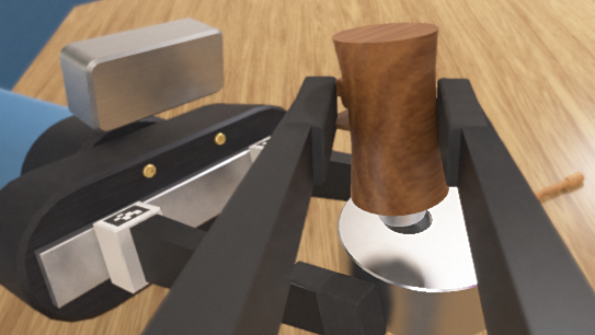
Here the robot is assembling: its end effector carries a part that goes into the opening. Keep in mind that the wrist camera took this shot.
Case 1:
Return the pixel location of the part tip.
(402, 213)

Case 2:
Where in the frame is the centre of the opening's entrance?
(407, 217)

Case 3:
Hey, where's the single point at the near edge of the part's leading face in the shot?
(401, 226)

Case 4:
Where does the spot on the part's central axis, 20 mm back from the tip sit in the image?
(395, 142)

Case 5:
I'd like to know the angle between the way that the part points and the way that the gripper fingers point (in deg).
96

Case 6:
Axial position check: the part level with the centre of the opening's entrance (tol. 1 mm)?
no

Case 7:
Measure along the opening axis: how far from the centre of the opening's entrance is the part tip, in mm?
9.5 mm

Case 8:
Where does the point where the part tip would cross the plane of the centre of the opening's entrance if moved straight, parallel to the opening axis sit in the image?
(401, 243)

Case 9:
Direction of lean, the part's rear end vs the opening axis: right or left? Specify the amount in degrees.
6 deg left

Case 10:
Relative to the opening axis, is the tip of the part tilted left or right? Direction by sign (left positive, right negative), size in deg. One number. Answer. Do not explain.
-6

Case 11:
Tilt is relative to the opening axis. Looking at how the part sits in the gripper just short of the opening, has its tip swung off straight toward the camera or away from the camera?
Its tip has swung 6° toward the camera.

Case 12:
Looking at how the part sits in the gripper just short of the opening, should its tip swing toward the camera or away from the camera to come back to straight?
Its tip should swing 6° away from the camera.

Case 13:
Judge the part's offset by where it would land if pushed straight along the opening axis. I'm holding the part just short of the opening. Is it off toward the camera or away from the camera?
It's off toward the camera.

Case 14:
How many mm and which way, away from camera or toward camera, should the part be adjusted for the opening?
11.2 mm away from the camera.
